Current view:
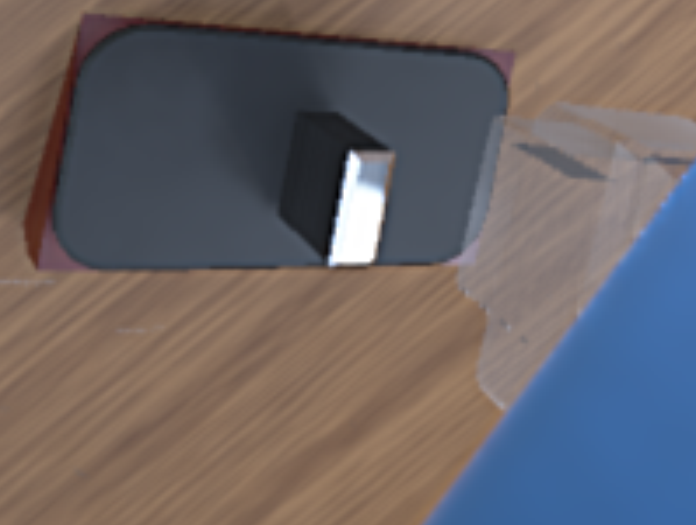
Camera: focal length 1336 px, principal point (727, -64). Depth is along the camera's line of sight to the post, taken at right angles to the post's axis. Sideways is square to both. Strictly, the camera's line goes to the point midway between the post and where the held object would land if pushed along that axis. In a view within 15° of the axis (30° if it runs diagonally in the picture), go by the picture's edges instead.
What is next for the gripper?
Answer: Twist the grasped piece 2° anticlockwise, as seen from its rear end. Shift the grasped piece 13.9 mm toward the bottom of the picture and 9.7 mm toward the viewer. Then push it straight on.
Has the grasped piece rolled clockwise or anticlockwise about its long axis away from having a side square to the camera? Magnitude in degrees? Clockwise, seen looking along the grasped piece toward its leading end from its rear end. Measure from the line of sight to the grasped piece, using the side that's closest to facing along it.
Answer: Anticlockwise, 25°
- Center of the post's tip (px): (365, 211)
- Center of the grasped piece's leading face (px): (518, 203)
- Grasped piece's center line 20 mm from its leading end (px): (586, 248)
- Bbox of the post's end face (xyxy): [341, 161, 389, 260]
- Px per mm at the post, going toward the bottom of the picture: 6.9
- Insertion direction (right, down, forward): [-0.59, -0.15, 0.79]
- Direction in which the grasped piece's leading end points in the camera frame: [-0.59, -0.15, 0.79]
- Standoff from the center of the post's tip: 17.6 mm
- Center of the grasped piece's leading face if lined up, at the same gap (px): (412, 250)
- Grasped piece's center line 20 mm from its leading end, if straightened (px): (586, 248)
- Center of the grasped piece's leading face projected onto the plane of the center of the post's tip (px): (466, 169)
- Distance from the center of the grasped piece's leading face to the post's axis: 17.0 mm
